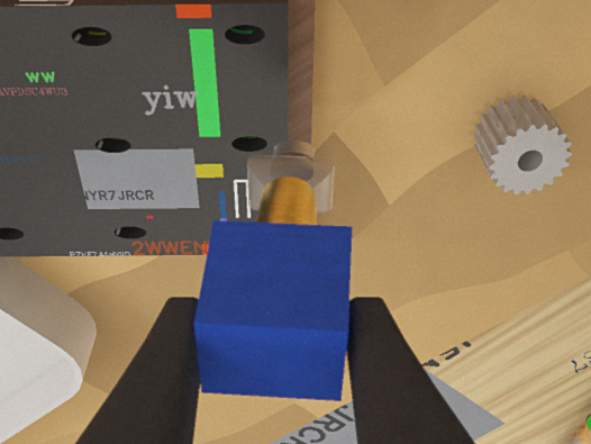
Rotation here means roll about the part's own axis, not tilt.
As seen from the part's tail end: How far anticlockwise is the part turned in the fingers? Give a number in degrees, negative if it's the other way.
0
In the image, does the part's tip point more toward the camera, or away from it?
Away
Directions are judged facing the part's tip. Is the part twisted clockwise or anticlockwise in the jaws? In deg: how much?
0 deg
